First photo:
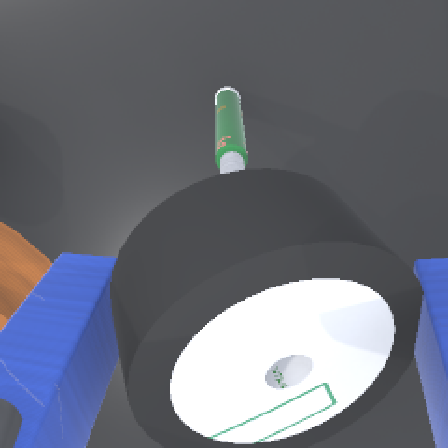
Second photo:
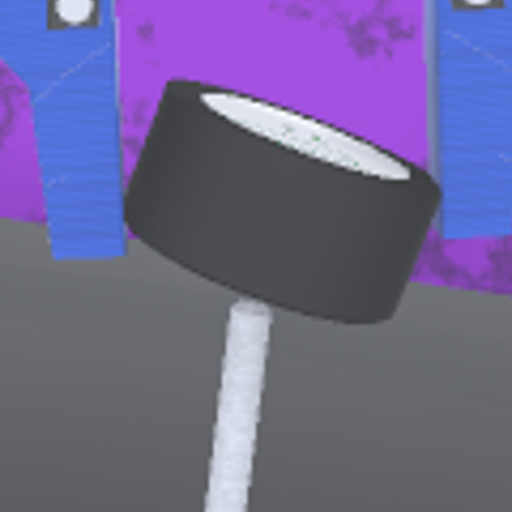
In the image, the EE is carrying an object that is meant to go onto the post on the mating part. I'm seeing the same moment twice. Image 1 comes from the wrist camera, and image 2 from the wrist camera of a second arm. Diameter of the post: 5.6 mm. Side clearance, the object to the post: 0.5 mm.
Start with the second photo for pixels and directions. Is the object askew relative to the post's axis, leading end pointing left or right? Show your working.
Leading end at [255, 264]
10 mm back along its center line: [281, 198]
If it were straight, that would be at [264, 193]
The difference has a component of 17.3 px right
At about 7.22 px/mm, that's 17.3 / 7.22 = 2.4 mm
Its rear end leans asin(2.4 / 10) = 14° that way, so its leading end points left
Answer: left
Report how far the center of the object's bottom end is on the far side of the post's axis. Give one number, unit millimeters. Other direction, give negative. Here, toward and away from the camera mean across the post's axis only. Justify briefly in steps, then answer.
The second photo: leading end at [255, 264], post at [252, 301]
The first photo: leading end at [242, 283], post at [241, 273]
Let g be the gap along the axis, d the offset away from the second photo's camera, and s the offset to the right in the second photo
s ≈ -0.2 mm
In the second photo it looks 5.2 mm out along the axis: 0.98 g + 0.22 d = 5.2
In the first photo it looks 1.7 mm out along the axis: 0.59 g - 0.8 d + 0.07 s = 1.7
Solving: g = 5.0 mm, d = 1.5 mm
Answer: 1.5
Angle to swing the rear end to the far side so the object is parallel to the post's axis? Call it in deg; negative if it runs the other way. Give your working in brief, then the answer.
If it were straight, the object would be seen about 79° from end-on
It's seen about 77° from end-on
Its rear end leans 79 - 77 = 2° to the near side, so its leading end points to the far side
Answer: 2
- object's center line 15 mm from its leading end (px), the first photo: [276, 349]
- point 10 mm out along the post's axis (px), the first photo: [245, 312]
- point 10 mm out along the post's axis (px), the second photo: [261, 231]
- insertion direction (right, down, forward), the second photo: [-0.12, 0.99, 0.05]
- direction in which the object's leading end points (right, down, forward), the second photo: [-0.35, 0.93, 0.08]
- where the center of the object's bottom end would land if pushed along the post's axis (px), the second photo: [251, 298]
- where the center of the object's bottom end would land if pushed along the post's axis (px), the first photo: [240, 265]
